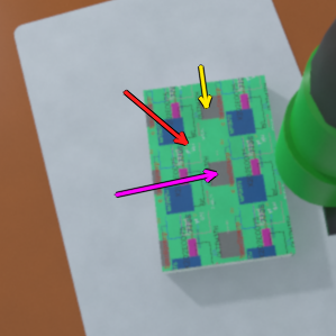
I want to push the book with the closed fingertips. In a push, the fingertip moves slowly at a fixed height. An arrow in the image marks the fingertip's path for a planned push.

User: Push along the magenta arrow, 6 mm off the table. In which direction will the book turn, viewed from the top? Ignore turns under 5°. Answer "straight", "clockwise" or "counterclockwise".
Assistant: straight
